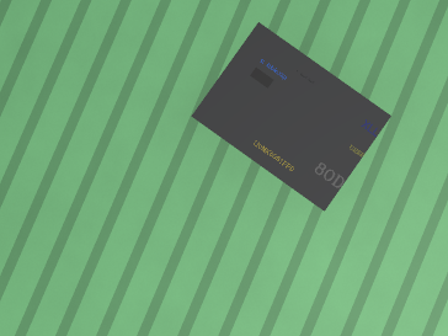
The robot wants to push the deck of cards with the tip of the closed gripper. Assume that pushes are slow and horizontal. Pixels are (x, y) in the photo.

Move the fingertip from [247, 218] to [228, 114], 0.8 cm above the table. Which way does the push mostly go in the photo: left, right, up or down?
up

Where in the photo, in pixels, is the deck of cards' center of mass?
[291, 115]

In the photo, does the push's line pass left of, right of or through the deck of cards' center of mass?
Left of it

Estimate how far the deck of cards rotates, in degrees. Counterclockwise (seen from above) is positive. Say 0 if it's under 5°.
-28
